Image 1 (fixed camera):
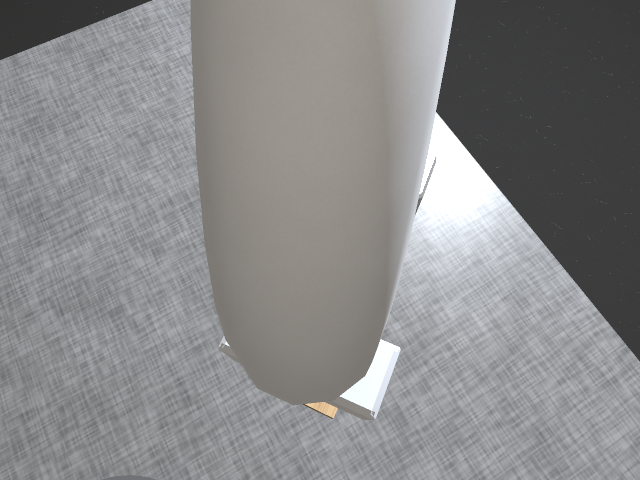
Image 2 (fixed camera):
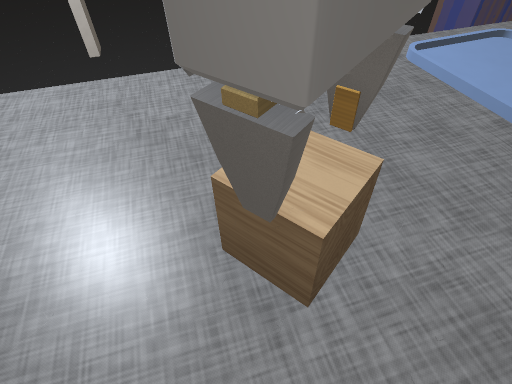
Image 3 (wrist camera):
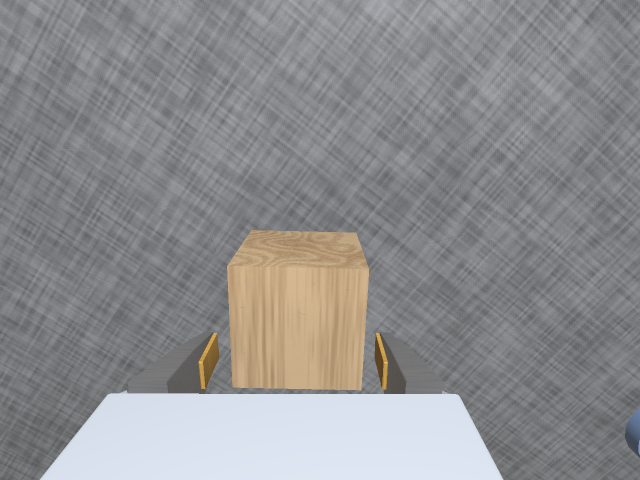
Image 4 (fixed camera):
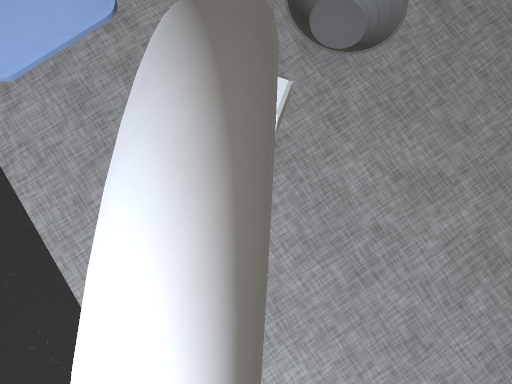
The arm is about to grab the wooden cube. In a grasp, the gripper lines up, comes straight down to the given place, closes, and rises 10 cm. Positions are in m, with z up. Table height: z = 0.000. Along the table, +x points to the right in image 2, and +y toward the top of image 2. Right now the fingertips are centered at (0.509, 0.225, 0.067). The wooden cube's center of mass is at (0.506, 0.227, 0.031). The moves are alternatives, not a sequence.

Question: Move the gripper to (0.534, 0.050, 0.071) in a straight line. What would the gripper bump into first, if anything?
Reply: Nothing

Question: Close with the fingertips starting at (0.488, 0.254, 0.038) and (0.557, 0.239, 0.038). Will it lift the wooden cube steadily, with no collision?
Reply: No

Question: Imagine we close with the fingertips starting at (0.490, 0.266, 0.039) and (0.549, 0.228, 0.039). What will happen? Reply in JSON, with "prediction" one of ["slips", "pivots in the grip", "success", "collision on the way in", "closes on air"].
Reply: {"prediction": "success"}

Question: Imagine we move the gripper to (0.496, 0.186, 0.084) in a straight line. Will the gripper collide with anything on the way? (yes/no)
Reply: no

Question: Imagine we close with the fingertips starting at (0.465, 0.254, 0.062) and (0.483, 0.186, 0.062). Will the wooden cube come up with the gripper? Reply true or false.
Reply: false

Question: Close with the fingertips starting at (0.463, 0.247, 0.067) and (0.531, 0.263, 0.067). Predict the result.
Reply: The fingers miss it, and close on air.

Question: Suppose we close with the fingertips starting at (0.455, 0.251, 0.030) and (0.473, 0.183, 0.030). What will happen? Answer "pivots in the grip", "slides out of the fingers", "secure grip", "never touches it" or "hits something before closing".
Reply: slides out of the fingers

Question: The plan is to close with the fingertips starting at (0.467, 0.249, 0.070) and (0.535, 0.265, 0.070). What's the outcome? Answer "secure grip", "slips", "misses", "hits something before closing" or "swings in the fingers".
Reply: misses

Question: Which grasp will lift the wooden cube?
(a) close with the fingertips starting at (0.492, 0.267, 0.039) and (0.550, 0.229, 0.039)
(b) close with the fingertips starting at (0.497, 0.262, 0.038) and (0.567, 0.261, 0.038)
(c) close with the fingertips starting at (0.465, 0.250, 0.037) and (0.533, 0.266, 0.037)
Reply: (a)
